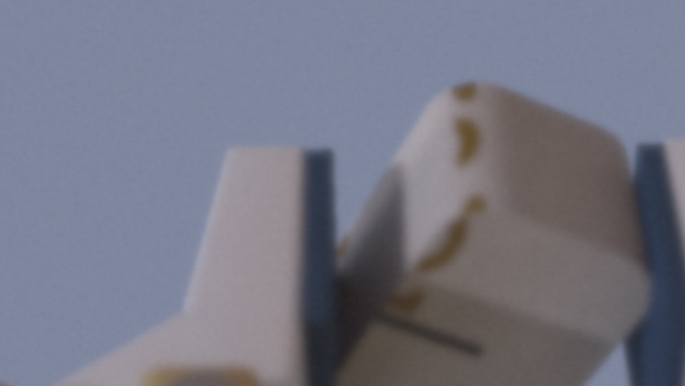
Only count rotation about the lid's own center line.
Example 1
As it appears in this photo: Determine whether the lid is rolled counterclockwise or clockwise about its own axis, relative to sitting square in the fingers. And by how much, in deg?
clockwise, 27°
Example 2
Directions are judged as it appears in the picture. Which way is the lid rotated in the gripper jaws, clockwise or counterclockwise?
clockwise
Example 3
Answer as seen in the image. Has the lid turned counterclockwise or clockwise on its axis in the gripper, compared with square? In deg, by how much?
clockwise, 27°
